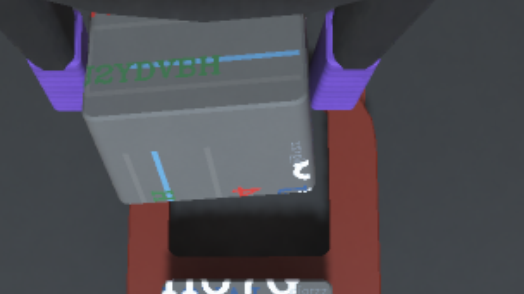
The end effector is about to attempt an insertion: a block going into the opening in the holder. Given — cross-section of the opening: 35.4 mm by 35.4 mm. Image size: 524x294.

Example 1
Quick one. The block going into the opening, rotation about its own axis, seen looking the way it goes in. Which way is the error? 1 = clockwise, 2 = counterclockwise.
2

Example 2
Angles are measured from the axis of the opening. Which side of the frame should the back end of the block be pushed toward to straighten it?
Right

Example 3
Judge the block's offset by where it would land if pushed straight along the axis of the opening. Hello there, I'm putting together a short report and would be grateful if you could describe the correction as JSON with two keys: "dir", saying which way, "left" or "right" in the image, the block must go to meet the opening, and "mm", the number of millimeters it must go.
{"dir": "right", "mm": 5}

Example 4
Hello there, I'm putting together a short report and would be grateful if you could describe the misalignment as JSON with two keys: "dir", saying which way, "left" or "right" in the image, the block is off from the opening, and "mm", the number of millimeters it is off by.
{"dir": "left", "mm": 5}

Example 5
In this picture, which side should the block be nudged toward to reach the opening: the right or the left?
It should be nudged toward the right.

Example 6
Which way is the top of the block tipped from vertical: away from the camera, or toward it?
away
